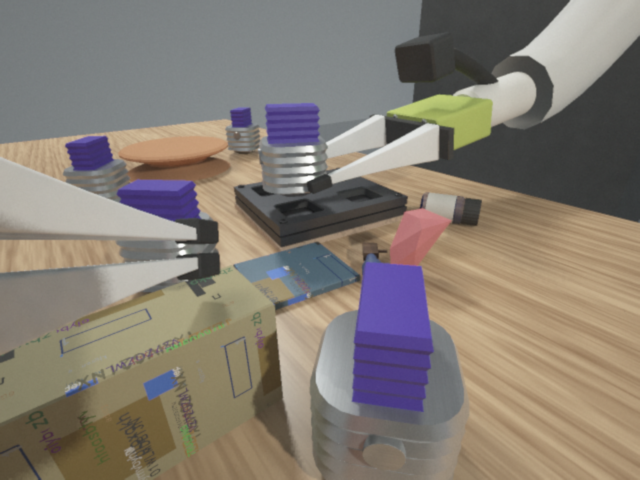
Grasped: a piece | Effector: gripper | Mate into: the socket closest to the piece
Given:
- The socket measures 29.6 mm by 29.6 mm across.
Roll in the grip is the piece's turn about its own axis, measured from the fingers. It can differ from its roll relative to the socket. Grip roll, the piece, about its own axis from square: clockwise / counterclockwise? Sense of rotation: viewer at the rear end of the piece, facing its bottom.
clockwise

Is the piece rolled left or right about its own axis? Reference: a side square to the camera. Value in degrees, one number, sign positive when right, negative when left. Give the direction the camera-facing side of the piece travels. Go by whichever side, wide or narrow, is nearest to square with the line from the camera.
7

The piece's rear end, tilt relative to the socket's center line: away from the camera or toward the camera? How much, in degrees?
toward, 1 degree

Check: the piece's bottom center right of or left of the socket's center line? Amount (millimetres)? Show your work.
Bottom at (294, 193), socket at (298, 207)
Gap along the axis ≈ 11.4 mm
Pushed straight in, it lands at (295, 207)
Its miss has a component of 3.0 px left
Scale that way ≈ 1.31 px/mm
Offset = 3.0 / 1.31 = 2.3 mm
Answer: left, 2.3 mm

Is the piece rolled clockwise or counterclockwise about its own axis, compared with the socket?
clockwise

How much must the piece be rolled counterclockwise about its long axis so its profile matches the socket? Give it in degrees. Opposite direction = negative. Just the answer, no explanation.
19

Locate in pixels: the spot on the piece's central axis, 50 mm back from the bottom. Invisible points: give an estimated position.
(292, 124)

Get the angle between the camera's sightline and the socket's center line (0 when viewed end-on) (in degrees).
69 degrees

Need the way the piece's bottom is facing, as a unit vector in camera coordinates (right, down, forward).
[0.00, 0.88, 0.47]

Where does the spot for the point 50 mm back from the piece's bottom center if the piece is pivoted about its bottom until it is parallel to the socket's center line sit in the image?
(291, 124)

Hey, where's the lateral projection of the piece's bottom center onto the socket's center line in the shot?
(297, 193)
